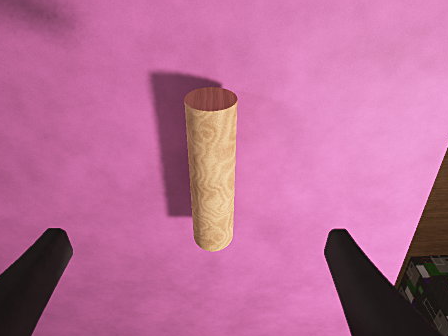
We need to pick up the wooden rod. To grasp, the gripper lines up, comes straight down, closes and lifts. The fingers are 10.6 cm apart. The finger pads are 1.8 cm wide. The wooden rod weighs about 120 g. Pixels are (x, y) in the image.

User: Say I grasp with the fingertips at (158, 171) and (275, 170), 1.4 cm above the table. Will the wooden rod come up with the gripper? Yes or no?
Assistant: Yes
